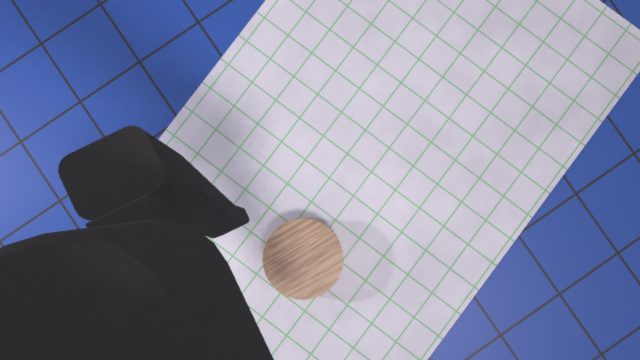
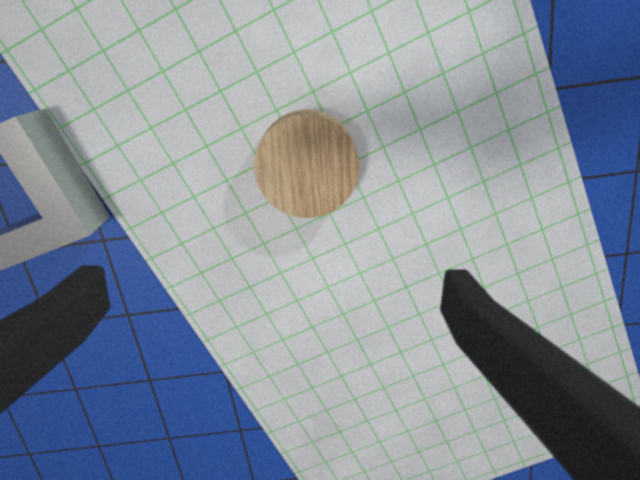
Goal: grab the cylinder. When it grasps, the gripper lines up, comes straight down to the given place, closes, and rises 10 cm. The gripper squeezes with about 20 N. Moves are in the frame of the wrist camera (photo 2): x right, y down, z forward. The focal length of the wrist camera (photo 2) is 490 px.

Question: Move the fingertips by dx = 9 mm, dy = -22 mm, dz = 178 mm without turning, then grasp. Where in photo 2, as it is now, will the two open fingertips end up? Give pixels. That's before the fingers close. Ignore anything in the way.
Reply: (242, 225) and (387, 227)

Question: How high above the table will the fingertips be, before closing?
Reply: 5 mm

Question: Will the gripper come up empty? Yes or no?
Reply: Yes

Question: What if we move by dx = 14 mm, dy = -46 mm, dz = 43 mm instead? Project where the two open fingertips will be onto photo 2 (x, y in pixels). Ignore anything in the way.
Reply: (197, 150) and (451, 154)

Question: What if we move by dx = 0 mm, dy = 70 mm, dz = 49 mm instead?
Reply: (163, 462) and (409, 463)
